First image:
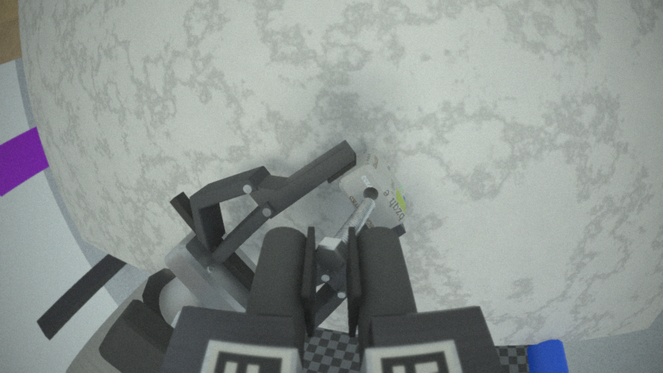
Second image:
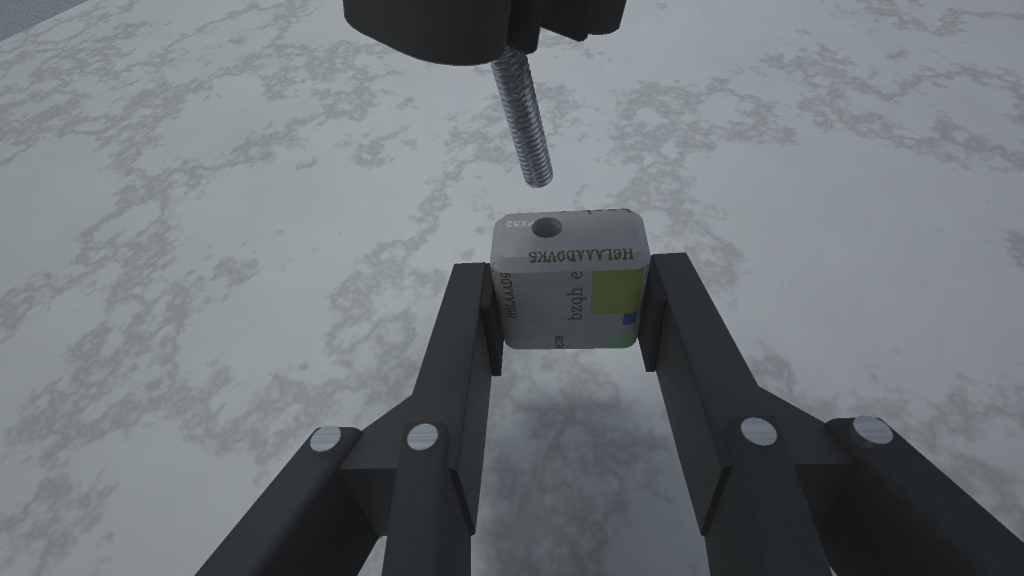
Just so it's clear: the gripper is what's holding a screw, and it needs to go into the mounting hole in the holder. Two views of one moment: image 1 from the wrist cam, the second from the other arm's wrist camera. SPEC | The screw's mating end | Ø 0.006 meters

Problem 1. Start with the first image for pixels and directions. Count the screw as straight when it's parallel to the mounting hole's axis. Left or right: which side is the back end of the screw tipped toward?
Left
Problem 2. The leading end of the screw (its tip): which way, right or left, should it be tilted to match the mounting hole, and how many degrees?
Left, 13°
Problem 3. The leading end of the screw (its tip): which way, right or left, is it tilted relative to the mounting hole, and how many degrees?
Right, 13°
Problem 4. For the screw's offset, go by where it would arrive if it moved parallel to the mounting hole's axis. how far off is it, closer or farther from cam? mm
closer, 1.3 mm
